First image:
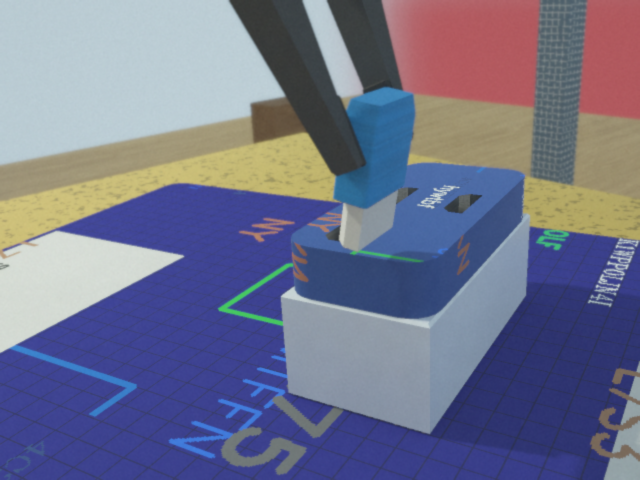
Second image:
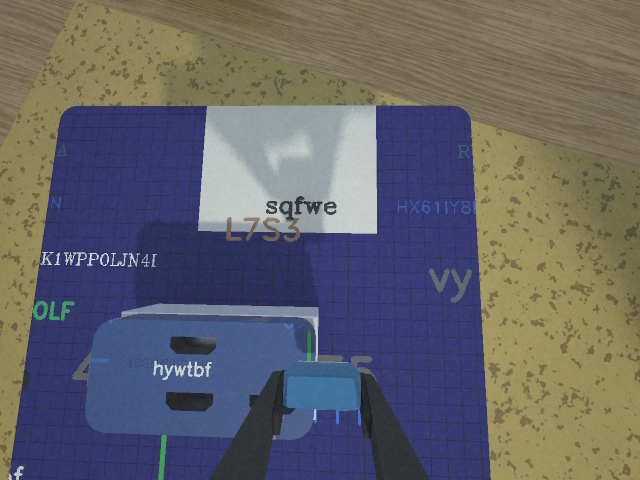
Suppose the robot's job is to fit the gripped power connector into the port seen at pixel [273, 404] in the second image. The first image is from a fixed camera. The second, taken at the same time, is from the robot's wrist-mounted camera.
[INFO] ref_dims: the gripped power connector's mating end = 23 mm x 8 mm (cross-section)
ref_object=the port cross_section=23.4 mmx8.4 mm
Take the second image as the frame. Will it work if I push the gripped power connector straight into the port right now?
Not yet. Swing the gripped power connector's rear end 3° right and 9° away from the camera, pivoting on its tip. Shift the gripped power connector 19.6 mm left and 23.5 mm away from the camera. Then guide it straight in.
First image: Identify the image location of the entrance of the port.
(347, 228)
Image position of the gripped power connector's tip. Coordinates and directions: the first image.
(363, 235)
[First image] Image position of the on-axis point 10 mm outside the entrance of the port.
(346, 201)
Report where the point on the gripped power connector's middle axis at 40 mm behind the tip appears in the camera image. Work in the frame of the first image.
(382, 104)
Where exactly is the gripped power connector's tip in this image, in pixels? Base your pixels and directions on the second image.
(323, 370)
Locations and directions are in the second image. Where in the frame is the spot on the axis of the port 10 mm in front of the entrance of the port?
(269, 415)
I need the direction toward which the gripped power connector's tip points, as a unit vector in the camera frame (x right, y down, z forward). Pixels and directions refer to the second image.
[0.04, 0.30, 0.95]
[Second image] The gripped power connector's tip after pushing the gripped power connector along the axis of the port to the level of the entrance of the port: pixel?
(323, 364)
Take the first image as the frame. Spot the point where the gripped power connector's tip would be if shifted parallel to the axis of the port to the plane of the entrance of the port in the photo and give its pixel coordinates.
(364, 262)
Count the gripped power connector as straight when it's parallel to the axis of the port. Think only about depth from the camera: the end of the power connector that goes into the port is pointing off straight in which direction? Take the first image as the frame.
Away from the camera
